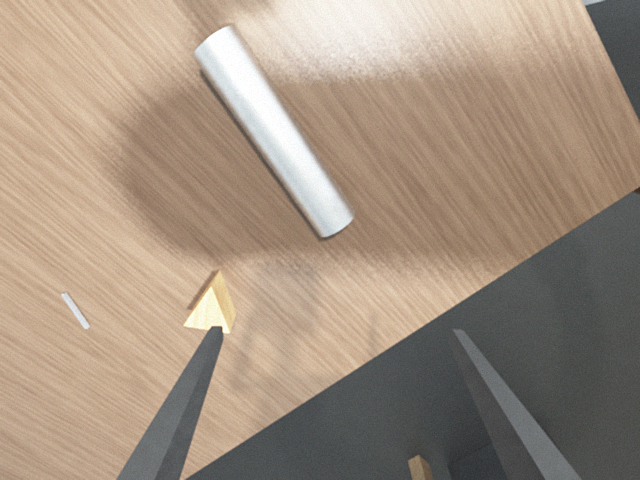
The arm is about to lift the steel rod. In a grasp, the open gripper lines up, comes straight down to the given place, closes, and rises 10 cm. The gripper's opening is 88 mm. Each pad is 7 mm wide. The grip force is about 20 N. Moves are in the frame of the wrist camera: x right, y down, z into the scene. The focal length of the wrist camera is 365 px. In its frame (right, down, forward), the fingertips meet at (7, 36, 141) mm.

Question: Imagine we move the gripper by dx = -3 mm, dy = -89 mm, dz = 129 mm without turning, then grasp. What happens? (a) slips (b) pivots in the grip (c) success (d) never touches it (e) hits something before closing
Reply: b
